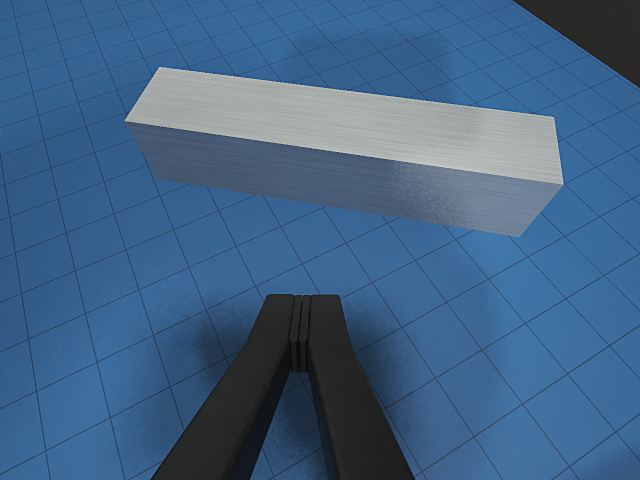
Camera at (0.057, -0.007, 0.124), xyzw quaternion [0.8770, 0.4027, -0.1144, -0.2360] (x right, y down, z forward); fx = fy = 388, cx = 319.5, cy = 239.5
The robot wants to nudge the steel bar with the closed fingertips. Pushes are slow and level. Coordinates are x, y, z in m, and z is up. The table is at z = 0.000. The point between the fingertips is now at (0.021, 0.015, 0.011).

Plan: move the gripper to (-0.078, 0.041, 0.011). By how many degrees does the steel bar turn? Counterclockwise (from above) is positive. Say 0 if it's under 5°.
-24

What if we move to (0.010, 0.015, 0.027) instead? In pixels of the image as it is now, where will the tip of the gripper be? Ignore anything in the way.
(274, 259)

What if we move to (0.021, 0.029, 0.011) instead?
(336, 282)

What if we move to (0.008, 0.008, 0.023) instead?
(253, 277)
